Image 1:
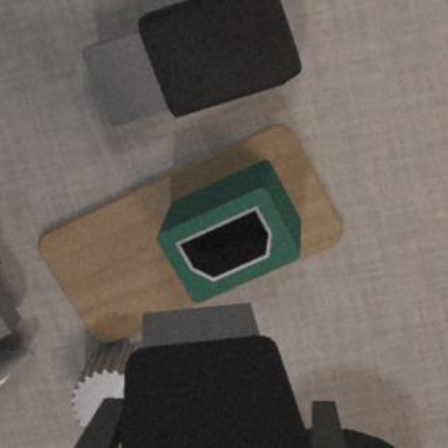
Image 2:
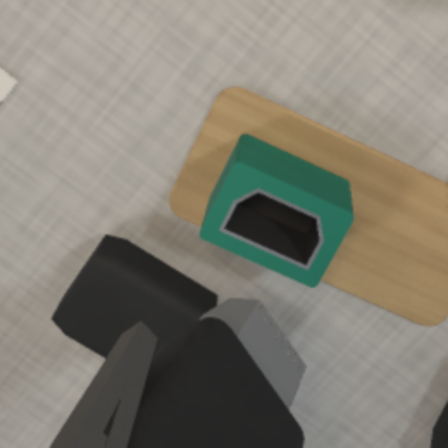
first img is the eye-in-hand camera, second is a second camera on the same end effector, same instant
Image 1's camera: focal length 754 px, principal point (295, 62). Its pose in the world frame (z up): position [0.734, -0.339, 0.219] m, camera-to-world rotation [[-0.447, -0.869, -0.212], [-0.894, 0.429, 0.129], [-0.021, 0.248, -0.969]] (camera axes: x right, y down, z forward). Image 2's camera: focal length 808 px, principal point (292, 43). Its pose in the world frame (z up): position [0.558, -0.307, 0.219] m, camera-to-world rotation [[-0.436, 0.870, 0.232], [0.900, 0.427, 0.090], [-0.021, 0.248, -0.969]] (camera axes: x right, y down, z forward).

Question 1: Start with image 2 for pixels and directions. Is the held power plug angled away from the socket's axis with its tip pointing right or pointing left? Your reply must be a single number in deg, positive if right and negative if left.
13
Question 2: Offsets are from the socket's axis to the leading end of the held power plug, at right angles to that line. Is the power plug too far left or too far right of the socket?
left
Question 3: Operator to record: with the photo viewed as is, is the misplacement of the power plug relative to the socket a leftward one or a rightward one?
Leftward
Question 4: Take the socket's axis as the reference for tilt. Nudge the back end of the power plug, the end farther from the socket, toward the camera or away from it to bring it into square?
Away from it
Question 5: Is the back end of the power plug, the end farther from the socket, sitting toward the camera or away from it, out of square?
Toward the camera
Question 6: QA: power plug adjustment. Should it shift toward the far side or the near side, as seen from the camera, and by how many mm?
Near side, 3.6 mm
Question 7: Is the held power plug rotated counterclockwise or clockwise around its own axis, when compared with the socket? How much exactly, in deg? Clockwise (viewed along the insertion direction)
27° clockwise
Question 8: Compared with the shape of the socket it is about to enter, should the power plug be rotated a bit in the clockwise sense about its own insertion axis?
No
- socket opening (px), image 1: (228, 247)
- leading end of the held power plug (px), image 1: (197, 335)
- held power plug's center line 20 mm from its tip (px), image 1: (204, 383)
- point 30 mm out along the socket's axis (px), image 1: (215, 305)
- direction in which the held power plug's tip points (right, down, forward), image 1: [-0.19, -0.13, 0.97]
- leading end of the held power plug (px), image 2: (259, 346)
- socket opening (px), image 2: (276, 226)
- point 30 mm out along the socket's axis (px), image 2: (271, 287)
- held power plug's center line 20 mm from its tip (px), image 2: (229, 401)
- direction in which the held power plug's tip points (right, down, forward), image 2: [0.24, -0.14, 0.96]
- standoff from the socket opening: 47.1 mm
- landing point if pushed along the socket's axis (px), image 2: (270, 238)
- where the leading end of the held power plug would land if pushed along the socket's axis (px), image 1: (222, 235)
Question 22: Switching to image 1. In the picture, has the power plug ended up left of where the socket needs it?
Yes
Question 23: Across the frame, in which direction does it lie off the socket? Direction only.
left
